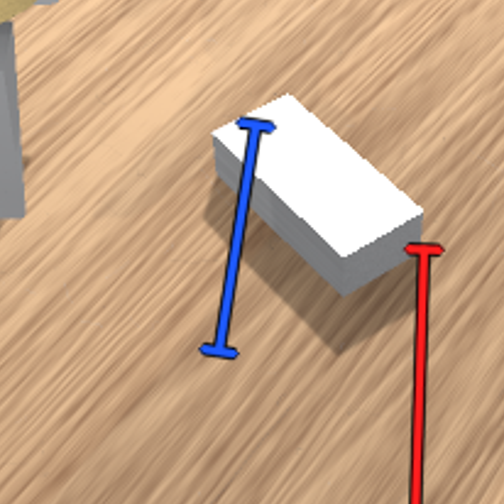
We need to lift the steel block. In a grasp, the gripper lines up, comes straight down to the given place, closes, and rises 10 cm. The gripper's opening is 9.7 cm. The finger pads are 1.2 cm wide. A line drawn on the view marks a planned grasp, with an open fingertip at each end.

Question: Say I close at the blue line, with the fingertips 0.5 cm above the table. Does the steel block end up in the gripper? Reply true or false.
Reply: false
